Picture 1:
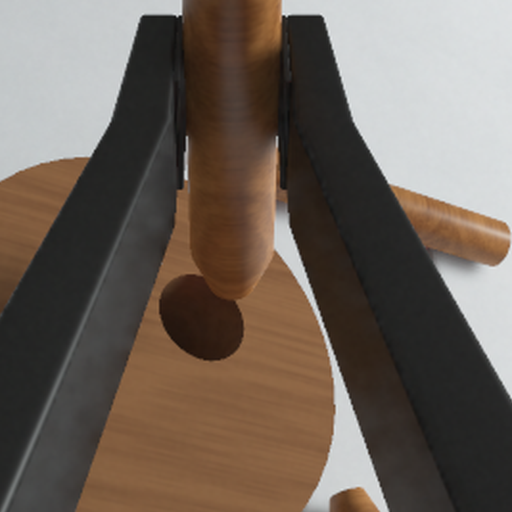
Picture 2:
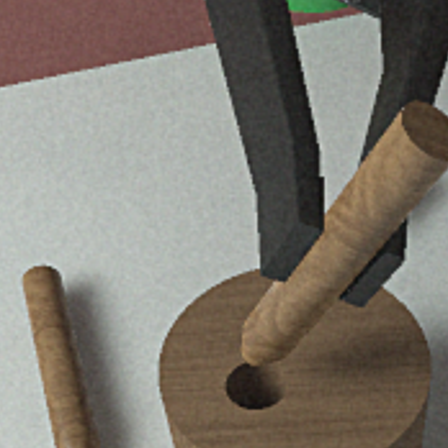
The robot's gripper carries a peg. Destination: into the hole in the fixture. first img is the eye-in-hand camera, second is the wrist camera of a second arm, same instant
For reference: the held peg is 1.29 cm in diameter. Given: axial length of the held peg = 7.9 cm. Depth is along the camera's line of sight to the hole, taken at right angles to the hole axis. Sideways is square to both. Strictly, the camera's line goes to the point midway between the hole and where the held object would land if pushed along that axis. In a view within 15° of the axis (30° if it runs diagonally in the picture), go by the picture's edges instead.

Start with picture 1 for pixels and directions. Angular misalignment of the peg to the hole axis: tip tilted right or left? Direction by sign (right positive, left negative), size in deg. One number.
26
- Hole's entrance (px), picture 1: (202, 316)
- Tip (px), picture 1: (232, 281)
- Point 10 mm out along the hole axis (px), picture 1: (229, 285)
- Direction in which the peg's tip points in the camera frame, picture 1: [0.00, 0.81, 0.58]
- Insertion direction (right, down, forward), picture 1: [-0.46, 0.66, 0.59]
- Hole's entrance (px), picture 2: (256, 384)
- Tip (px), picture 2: (255, 353)
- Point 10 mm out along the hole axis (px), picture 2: (253, 359)
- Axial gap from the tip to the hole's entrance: 11.7 mm
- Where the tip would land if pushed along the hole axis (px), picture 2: (258, 383)
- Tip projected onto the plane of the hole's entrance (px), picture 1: (199, 318)

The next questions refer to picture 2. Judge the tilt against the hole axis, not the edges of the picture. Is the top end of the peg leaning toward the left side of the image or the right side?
Right side

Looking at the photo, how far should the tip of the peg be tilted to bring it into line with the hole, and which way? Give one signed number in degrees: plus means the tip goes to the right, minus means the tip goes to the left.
27°

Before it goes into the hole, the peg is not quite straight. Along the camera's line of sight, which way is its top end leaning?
Toward the camera
